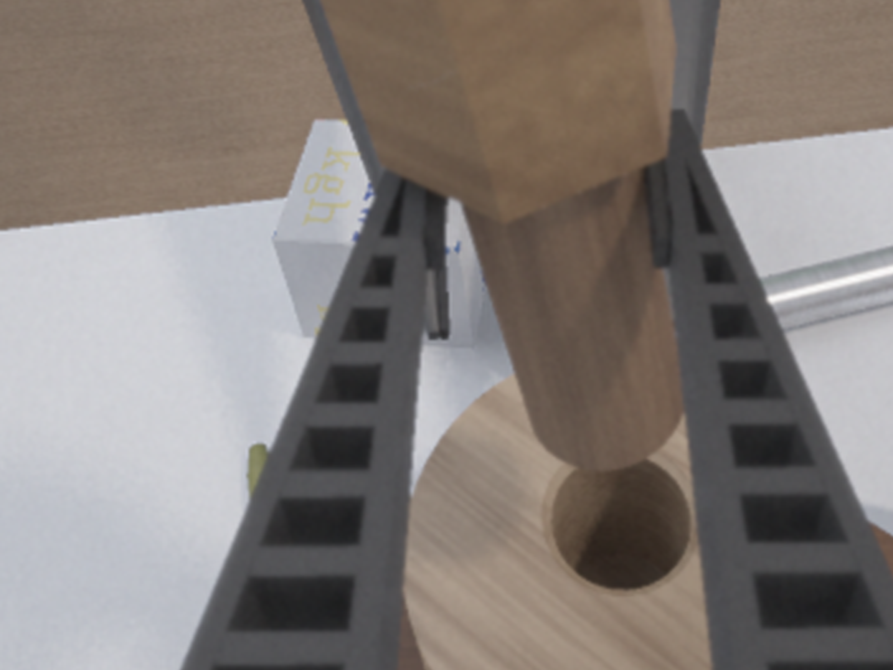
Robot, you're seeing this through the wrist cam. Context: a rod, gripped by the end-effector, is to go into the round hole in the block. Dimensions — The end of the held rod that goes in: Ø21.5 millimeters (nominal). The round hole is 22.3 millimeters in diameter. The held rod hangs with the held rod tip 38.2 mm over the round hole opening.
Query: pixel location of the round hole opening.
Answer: (620, 514)

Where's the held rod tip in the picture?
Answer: (605, 398)

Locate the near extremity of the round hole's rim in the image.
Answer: (622, 586)

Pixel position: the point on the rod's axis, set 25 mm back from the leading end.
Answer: (574, 273)

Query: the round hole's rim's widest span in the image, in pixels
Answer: 142

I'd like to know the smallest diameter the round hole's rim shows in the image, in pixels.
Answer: 136

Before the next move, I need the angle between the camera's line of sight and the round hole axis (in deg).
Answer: 26

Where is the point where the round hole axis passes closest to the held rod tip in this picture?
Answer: (618, 380)

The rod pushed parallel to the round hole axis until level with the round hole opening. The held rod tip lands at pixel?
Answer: (610, 531)

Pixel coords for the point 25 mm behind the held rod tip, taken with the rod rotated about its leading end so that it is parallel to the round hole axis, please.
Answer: (602, 285)

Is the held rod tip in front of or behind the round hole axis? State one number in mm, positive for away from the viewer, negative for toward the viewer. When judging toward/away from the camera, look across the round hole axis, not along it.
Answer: -2.8

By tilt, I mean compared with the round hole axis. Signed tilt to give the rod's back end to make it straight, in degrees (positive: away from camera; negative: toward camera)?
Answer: -5°

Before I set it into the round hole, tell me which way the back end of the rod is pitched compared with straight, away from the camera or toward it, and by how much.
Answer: Away from the camera by 5°

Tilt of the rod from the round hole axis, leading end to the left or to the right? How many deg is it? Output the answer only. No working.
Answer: 8° right

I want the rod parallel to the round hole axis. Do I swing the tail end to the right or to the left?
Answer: right

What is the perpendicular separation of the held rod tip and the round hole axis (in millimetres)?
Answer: 3.3
